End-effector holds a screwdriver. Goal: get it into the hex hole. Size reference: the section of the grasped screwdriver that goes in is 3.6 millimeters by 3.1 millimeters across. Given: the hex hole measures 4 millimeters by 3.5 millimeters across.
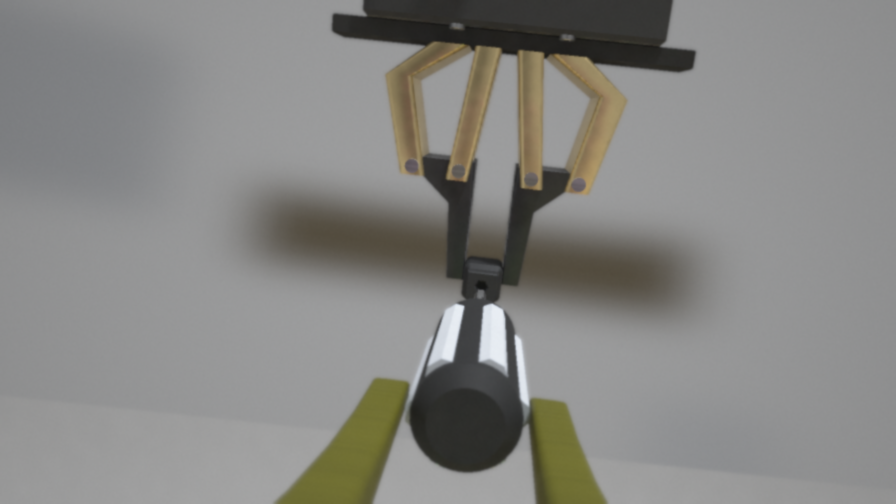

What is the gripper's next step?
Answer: It's lined up and straight, so guide it straight in.
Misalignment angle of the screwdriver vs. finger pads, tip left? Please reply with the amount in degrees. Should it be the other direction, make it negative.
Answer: 0
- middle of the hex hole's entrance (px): (481, 286)
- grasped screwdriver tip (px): (480, 294)
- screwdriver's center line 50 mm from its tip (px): (475, 340)
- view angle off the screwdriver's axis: 12 degrees
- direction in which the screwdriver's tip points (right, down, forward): [0.07, -0.15, 0.99]
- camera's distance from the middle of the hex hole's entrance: 21.9 cm
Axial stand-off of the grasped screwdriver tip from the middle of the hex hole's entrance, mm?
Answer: Can't tell exactly when looking along the axis: probably 3 to 26 mm. A side view would help.
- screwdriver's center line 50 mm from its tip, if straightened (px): (474, 340)
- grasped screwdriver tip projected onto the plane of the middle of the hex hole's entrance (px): (481, 287)
